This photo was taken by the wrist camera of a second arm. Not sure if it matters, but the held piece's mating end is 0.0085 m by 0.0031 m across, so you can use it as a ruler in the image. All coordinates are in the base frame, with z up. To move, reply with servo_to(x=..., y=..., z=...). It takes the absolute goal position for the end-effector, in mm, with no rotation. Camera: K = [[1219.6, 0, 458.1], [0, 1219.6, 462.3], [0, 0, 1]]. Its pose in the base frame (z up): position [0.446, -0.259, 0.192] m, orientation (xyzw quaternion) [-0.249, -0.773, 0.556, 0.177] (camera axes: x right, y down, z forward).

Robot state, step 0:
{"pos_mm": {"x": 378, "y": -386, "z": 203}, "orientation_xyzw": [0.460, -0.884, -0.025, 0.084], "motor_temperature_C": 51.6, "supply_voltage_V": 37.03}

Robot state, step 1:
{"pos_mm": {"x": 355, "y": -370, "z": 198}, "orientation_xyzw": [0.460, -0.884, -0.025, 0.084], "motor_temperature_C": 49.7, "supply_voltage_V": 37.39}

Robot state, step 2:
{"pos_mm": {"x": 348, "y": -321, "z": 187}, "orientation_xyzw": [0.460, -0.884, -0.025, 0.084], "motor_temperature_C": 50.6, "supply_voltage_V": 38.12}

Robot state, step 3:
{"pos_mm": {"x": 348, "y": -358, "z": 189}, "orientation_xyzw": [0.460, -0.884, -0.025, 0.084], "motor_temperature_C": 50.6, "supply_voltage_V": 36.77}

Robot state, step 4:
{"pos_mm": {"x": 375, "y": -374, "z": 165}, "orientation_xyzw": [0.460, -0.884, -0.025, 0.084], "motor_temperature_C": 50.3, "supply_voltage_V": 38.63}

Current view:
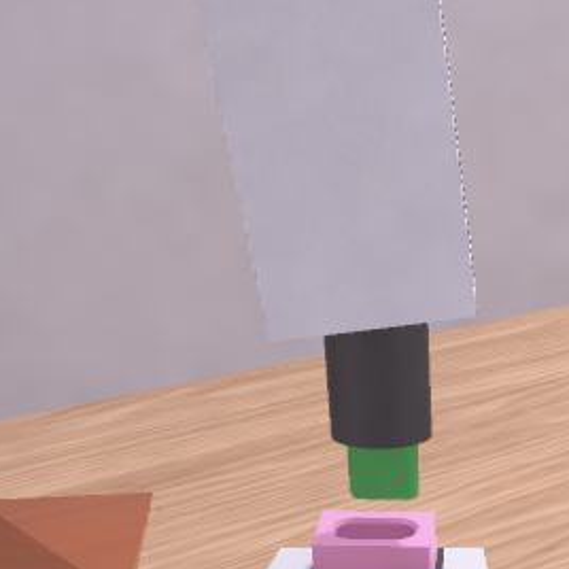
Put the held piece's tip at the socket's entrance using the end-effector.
servo_to(x=378, y=-372, z=162)
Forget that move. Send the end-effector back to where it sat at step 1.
servo_to(x=355, y=-370, z=198)
